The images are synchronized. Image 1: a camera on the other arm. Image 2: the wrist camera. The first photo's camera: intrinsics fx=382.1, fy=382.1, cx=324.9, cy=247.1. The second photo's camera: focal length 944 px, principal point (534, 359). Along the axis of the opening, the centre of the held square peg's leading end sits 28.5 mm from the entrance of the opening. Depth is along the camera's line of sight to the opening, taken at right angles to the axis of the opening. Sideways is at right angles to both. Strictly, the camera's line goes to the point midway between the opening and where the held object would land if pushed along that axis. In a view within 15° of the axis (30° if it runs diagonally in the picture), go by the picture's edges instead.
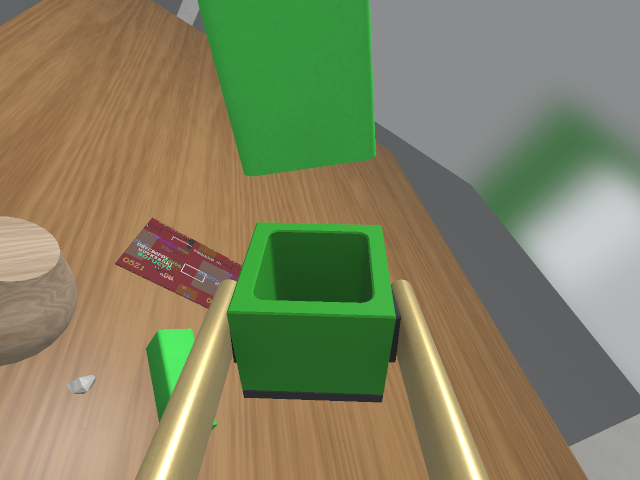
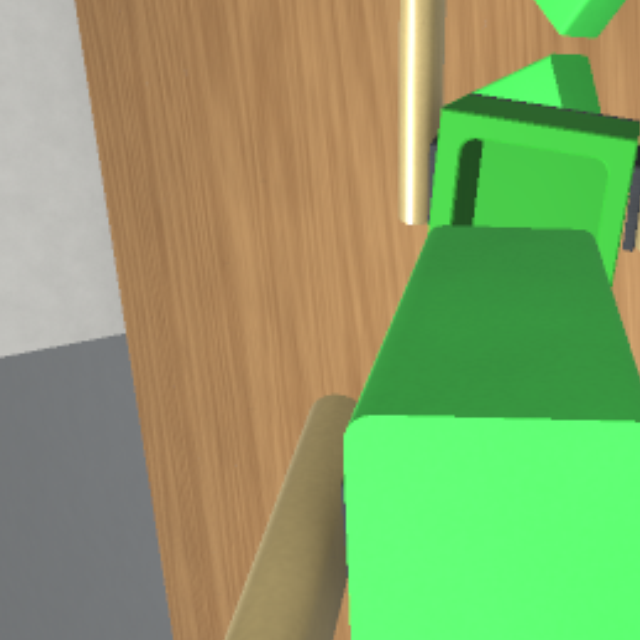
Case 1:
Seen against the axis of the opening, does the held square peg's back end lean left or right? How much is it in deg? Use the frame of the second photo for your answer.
right, 6°
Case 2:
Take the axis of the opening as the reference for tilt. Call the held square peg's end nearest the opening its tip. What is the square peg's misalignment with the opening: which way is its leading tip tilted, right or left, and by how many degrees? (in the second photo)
Left, 6 degrees
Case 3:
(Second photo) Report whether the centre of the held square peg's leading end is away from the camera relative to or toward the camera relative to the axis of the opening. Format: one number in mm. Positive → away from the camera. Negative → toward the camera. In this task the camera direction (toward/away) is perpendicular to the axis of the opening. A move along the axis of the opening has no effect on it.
7
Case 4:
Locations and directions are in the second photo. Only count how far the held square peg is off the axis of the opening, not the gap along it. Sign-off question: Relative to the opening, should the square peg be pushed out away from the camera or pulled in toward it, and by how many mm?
In toward the camera, 7 mm
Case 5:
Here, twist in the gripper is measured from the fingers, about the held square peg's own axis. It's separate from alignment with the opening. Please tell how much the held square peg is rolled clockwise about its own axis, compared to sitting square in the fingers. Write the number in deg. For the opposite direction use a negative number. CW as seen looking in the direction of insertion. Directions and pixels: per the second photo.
0
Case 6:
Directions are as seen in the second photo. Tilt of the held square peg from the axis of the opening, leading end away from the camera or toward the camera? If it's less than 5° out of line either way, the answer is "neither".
neither
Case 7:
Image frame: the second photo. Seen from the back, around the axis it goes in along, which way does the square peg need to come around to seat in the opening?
Clockwise
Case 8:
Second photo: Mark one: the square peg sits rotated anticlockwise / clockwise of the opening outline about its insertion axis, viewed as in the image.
anticlockwise
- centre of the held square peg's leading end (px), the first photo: (307, 142)
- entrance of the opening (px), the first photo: (315, 261)
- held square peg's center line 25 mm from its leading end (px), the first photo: (288, 18)
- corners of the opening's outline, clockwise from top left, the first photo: (269, 230), (367, 232), (373, 301), (250, 298)
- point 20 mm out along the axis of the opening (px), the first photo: (314, 192)
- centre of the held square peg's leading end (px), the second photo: (510, 309)
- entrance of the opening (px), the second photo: (525, 222)
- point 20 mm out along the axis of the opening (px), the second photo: (511, 246)
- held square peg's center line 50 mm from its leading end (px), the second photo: (505, 435)
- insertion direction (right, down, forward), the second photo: [0.11, -0.35, 0.93]
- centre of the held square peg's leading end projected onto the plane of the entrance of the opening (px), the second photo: (529, 265)
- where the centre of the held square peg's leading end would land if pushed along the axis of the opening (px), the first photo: (309, 242)
